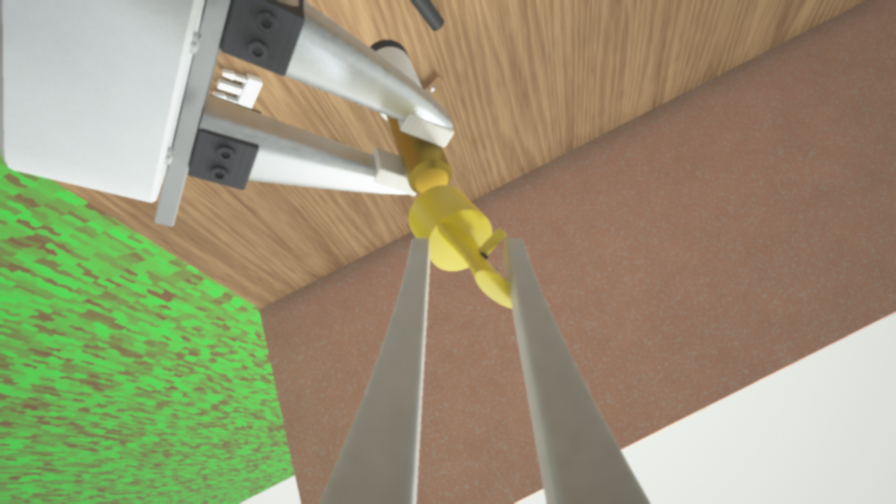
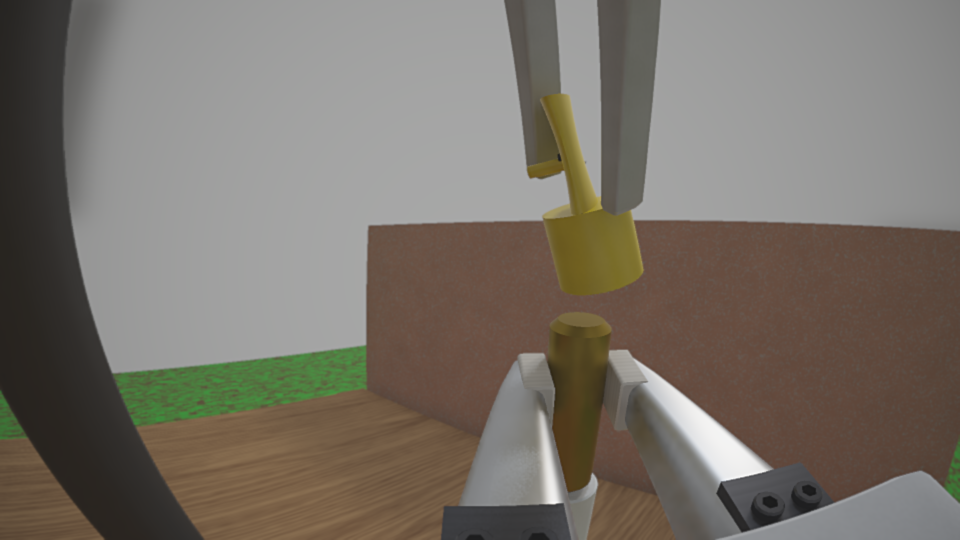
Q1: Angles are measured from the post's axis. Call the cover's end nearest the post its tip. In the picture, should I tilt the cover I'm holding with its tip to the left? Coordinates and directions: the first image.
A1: No

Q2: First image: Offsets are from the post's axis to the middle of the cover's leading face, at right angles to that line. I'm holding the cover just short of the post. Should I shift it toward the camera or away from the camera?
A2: I should shift it toward the camera.

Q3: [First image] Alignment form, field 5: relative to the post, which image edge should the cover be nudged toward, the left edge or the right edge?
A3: Right edge

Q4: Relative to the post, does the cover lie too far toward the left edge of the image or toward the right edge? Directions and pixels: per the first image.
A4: It lies too far toward the left edge.

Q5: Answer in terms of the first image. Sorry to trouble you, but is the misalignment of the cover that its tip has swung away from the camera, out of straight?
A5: Yes

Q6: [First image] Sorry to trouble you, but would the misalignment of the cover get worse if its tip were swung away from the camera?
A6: Yes
